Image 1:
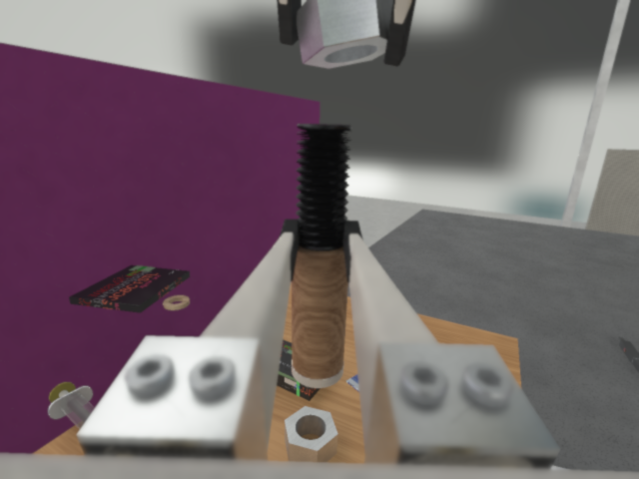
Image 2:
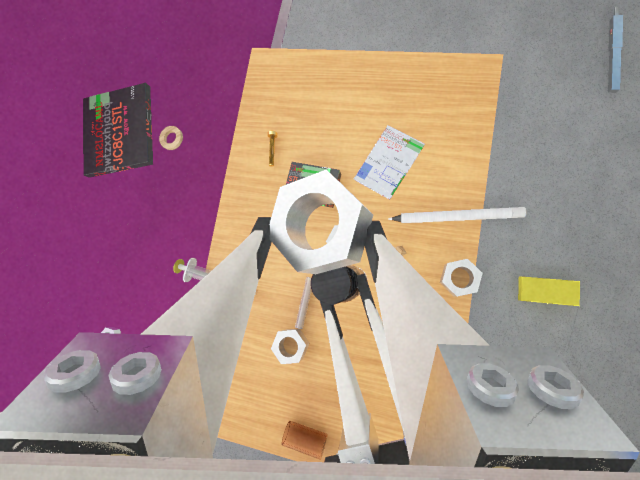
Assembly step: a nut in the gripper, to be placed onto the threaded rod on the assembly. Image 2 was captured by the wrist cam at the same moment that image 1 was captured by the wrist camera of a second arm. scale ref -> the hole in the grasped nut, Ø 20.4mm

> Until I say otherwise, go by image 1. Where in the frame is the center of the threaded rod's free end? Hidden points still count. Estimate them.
x=324, y=124
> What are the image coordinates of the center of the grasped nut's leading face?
x=350, y=54
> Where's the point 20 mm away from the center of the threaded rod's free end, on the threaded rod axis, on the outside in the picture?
x=326, y=59
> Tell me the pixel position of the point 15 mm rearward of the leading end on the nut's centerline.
x=345, y=9
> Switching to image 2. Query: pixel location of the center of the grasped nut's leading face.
x=328, y=229
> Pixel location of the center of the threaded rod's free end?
x=330, y=283
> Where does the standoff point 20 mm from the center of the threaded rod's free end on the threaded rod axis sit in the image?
x=323, y=284
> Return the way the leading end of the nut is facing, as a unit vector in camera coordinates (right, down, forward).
[0.38, 0.12, 0.92]
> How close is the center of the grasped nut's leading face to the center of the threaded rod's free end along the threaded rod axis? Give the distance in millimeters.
24.7 mm
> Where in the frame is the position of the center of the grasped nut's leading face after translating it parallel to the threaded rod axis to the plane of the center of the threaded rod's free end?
x=337, y=236
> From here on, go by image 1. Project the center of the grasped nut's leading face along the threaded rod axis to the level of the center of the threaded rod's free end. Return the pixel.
x=347, y=123
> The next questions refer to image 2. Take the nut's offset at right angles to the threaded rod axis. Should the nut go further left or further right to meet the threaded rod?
left
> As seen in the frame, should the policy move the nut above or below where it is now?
Below
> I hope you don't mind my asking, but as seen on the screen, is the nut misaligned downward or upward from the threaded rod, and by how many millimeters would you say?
Upward, 21.7 mm
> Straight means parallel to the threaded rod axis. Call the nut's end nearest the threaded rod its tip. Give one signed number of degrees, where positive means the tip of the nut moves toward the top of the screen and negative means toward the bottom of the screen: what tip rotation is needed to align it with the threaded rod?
2
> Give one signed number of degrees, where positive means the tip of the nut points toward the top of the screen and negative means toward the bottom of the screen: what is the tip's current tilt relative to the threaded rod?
-2
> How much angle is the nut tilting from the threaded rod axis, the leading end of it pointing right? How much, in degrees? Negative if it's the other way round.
12
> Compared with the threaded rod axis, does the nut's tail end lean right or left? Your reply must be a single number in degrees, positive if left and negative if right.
12
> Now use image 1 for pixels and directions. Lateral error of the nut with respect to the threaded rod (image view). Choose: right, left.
Right
